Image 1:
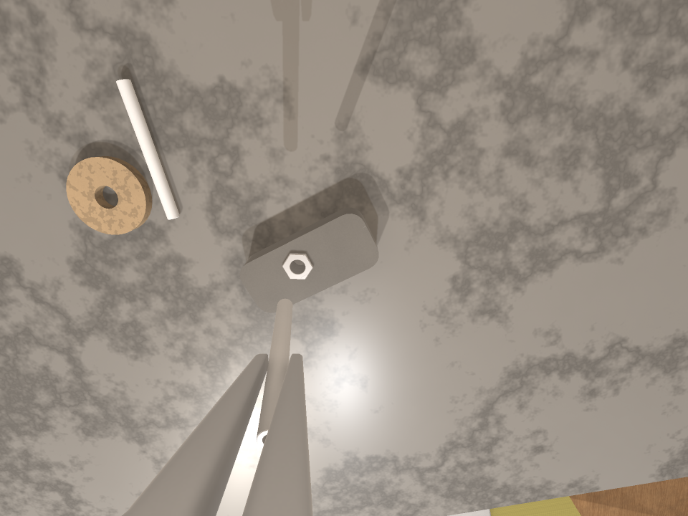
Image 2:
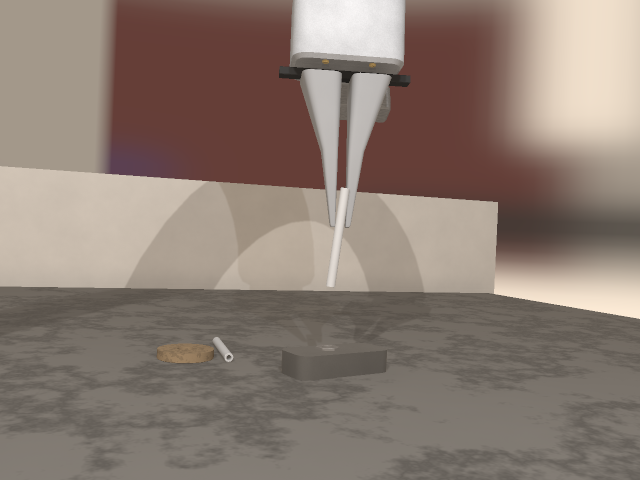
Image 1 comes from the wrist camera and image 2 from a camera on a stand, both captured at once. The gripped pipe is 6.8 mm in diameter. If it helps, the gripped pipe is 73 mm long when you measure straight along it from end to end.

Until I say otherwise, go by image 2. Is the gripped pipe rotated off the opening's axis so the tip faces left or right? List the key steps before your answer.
Tip at (330, 286)
50 mm back along its center line: (340, 218)
If it were straight, that would be at (333, 218)
The difference has a component of 7.2 px right
At about 1.37 px/mm, that's 7.2 / 1.37 = 5.3 mm
Its back end leans asin(5.3 / 50) = 6° that way, so its tip points left
=> left
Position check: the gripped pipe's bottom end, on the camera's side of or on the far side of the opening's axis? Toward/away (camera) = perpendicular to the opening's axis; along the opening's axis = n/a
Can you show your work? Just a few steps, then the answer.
Image 2: tip at (330, 286), opening at (327, 346)
Image 1: tip at (285, 305), opening at (297, 267)
Let g be the gap along the axis, d the offset away from image 2's camera, and s the offset to the right in image 2
s ≈ 0.0 mm
In image 2 it looks 43.0 mm out along the axis: 0.98 g + 0.17 d = 43.0
In image 1 it looks 17.9 mm out along the axis: 0.38 g - 0.9 d - 0.21 s = 17.9
Solving: g = 44.1 mm, d = -1.3 mm
=> camera's side
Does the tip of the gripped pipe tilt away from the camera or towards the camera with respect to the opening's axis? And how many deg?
1° towards
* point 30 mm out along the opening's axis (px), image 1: (289, 289)
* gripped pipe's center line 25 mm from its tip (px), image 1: (281, 336)
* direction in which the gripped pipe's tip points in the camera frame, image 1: [-0.11, -0.34, 0.94]
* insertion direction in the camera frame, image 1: [0.00, -0.34, 0.94]
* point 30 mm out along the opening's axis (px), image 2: (329, 305)
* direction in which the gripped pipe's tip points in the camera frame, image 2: [-0.15, 0.99, -0.01]
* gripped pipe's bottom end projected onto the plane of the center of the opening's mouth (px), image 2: (327, 346)
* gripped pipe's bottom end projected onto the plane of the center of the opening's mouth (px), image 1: (297, 268)
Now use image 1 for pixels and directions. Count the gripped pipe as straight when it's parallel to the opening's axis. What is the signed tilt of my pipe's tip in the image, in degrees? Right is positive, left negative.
-6°
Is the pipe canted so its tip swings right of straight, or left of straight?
Left
